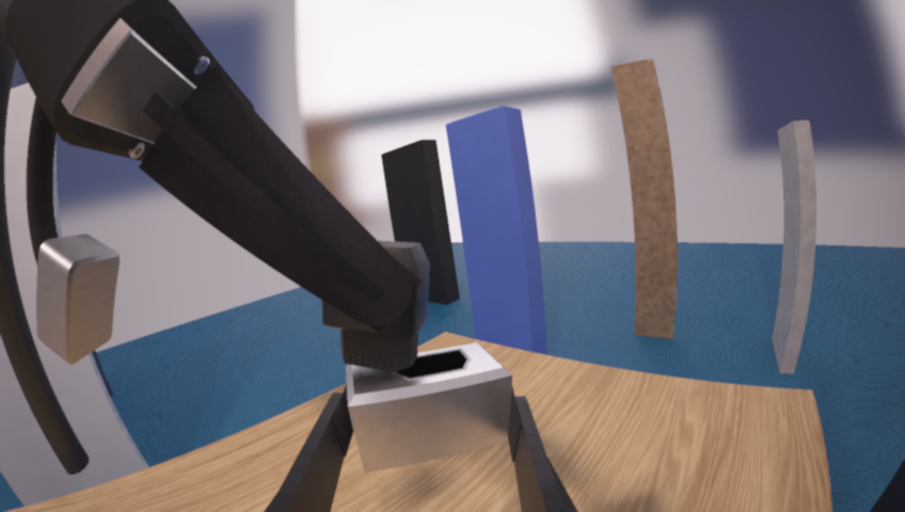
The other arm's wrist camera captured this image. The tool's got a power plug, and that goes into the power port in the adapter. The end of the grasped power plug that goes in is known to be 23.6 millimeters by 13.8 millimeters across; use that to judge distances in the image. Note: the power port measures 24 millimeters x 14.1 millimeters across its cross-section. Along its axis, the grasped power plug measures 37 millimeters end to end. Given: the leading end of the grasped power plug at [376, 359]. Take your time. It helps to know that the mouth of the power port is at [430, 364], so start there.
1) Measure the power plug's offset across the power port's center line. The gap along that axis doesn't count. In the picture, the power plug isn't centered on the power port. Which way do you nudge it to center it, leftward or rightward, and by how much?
Rightward, 17.1 mm
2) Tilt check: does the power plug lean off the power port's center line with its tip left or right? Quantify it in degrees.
6° left
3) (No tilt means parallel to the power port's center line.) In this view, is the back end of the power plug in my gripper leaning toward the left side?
No
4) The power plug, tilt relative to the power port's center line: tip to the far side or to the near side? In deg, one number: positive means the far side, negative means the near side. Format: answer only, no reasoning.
0
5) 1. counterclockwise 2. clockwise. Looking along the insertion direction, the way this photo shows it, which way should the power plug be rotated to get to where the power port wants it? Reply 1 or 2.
1
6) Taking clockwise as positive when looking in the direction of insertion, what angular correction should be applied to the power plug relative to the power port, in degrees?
-26°
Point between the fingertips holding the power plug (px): [393, 294]
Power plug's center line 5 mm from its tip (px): [376, 345]
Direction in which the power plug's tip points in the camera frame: [-0.06, 0.99, 0.13]
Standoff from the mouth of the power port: 3.2 mm
